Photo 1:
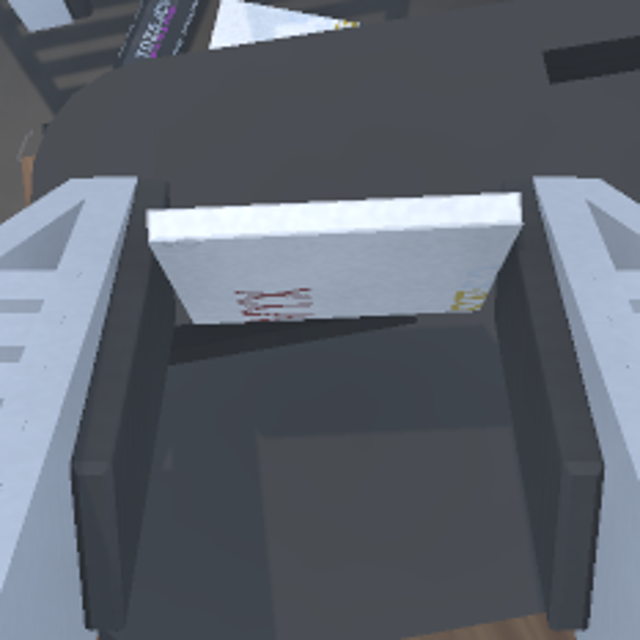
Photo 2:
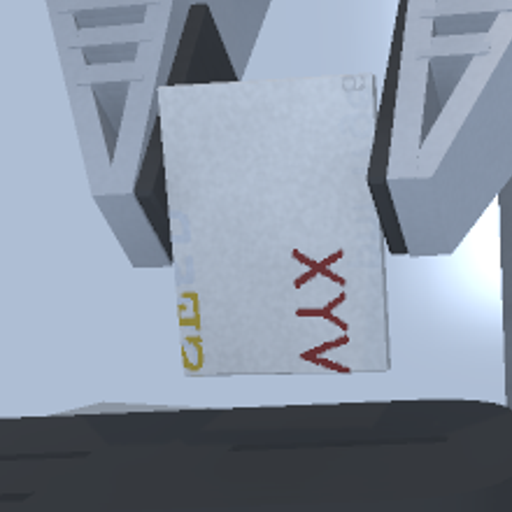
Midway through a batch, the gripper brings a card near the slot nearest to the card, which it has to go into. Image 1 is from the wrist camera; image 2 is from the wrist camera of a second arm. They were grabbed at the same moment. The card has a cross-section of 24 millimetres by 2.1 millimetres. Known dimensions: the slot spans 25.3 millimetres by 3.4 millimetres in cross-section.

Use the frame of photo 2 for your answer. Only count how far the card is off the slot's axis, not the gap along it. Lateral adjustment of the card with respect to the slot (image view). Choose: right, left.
Right
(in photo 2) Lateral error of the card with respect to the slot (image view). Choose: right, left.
Left
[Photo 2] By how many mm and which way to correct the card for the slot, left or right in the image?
5.3 mm right
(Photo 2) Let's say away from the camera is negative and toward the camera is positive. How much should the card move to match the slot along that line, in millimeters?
+1.2 mm
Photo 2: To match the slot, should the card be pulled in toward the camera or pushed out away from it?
Pulled in
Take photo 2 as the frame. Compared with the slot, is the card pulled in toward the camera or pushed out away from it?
Pushed out
